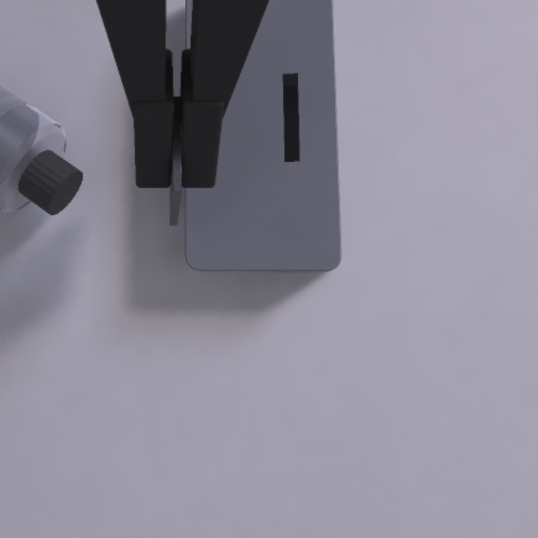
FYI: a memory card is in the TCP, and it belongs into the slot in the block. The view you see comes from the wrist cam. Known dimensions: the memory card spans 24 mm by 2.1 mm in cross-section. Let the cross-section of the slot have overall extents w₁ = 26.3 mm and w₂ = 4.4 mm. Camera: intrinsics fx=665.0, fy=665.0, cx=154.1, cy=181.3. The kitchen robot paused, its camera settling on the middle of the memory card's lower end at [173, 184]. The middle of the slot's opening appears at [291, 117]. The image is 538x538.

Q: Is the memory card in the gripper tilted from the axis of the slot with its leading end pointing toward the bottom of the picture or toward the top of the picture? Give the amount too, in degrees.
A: 9° down

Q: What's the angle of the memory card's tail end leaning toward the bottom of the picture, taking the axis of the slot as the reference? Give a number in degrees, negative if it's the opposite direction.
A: -9

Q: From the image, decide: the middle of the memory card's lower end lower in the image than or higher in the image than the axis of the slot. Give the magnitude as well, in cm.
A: 2.03 cm lower

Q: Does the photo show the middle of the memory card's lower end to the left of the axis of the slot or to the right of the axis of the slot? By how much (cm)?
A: 3.30 cm left

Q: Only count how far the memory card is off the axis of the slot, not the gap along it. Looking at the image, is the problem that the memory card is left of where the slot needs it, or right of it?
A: It's left of it.

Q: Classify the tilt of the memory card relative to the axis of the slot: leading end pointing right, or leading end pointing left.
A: left

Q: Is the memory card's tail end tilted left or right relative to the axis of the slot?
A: right

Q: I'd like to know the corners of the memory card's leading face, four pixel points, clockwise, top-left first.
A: [169, 144], [176, 144], [177, 226], [169, 226]

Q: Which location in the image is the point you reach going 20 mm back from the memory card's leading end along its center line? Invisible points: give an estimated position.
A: [175, 160]

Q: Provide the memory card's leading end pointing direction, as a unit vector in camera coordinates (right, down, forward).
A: [0.00, 0.31, 0.95]

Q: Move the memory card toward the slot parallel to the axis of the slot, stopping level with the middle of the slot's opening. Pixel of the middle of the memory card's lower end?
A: [179, 189]

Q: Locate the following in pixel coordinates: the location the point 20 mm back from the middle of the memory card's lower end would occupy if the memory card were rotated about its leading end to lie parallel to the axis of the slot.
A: [159, 172]
